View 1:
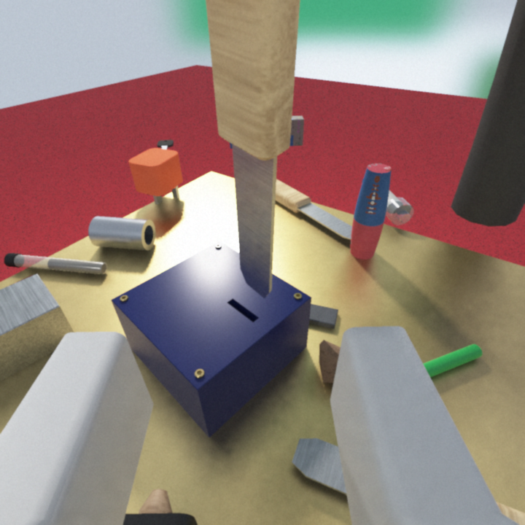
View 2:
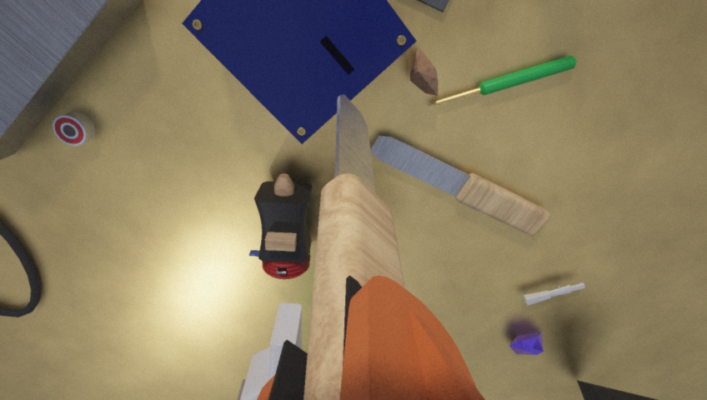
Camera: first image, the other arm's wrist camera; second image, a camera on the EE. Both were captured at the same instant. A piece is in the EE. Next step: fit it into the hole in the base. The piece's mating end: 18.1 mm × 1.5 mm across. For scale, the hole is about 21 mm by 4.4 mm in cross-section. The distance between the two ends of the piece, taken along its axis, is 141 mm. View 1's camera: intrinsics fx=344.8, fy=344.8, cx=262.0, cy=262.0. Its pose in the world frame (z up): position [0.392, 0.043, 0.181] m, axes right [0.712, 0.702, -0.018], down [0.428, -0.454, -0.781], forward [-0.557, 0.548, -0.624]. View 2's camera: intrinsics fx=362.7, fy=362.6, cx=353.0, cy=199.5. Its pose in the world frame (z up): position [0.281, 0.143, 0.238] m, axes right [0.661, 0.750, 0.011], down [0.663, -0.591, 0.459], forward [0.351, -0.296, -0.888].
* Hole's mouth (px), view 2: x=337, y=56
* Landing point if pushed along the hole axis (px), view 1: x=257, y=334
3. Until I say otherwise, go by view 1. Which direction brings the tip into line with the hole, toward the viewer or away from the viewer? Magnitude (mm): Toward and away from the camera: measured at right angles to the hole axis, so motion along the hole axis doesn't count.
Away, 17 mm
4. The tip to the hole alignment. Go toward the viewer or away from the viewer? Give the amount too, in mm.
Away, 17 mm
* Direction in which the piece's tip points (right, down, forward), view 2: [-0.02, -0.60, 0.80]
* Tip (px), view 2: x=352, y=104
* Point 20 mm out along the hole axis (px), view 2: x=336, y=60
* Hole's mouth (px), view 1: x=242, y=310
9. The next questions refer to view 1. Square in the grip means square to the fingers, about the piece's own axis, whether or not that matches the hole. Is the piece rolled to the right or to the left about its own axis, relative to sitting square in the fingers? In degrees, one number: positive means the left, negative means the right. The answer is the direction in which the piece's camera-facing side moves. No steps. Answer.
7
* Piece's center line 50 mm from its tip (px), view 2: x=355, y=163
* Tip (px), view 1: x=255, y=290
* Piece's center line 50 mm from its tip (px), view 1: x=254, y=201
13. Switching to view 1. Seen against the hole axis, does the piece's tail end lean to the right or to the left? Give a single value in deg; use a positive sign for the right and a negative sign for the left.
1
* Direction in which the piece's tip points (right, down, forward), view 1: [-0.01, 0.67, 0.75]
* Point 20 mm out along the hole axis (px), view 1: x=240, y=282
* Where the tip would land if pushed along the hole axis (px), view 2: x=352, y=91
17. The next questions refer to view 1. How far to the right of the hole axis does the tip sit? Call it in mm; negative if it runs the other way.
7
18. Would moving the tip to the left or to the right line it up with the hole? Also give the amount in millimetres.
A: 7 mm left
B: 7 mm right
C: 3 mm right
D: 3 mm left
A
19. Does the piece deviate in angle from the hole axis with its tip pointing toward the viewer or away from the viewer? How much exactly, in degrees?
Away, 10 deg
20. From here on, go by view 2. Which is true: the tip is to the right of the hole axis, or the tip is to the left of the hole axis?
Right
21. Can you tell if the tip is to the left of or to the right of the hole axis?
Right
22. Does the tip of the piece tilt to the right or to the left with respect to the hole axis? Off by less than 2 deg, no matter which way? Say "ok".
ok
